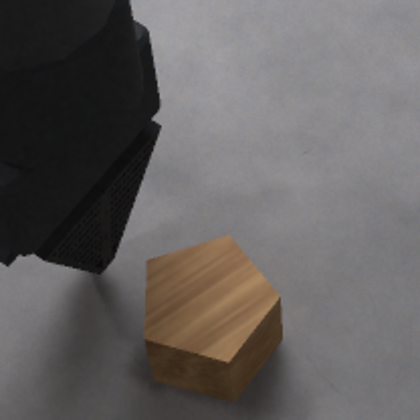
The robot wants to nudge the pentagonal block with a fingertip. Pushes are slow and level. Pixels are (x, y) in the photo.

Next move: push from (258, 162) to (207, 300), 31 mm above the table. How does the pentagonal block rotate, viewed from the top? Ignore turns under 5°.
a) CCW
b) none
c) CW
b

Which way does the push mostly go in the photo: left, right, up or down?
down
